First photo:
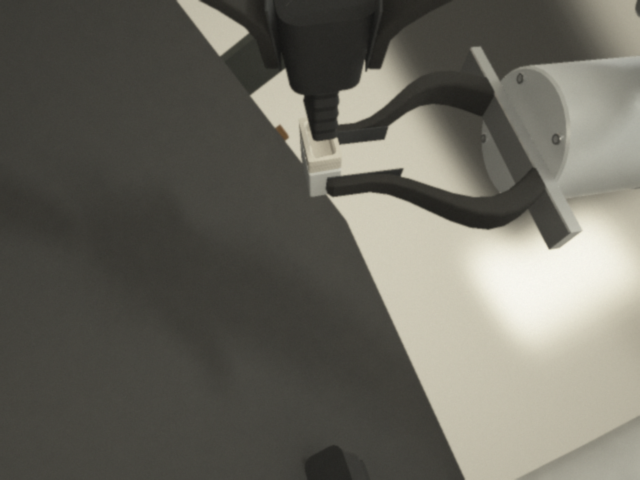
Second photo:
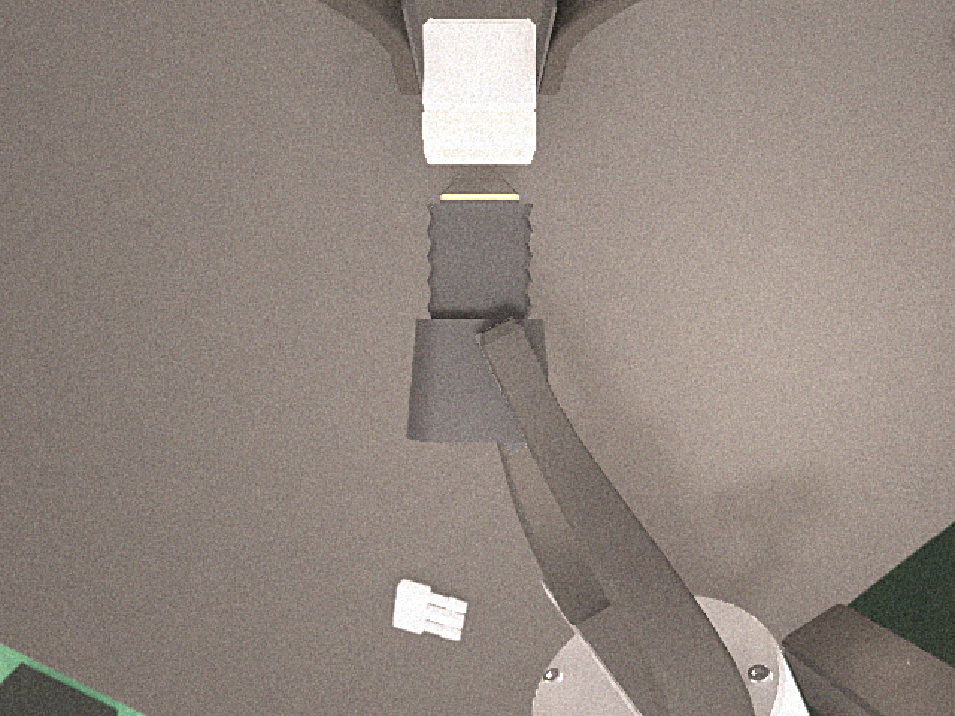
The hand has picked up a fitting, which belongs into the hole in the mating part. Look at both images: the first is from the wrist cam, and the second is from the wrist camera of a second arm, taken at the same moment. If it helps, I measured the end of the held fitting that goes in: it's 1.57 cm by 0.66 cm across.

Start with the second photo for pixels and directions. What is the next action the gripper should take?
It's lined up and straight, so slide it straight in.
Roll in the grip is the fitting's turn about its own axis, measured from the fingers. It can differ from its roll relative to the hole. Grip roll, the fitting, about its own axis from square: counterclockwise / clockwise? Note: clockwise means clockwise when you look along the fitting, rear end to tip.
counterclockwise
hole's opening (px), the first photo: (319, 137)
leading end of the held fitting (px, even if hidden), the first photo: (319, 128)
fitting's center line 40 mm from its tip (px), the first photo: (320, 29)
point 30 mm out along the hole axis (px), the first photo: (319, 72)
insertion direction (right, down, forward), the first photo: [0.00, 0.45, 0.89]
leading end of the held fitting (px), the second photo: (479, 179)
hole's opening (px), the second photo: (479, 155)
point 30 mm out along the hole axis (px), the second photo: (479, 301)
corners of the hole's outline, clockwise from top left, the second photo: (436, 150), (522, 150), (520, 160), (438, 160)
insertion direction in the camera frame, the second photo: [0.00, -1.00, -0.07]
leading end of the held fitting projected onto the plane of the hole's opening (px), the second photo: (479, 155)
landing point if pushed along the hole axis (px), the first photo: (319, 137)
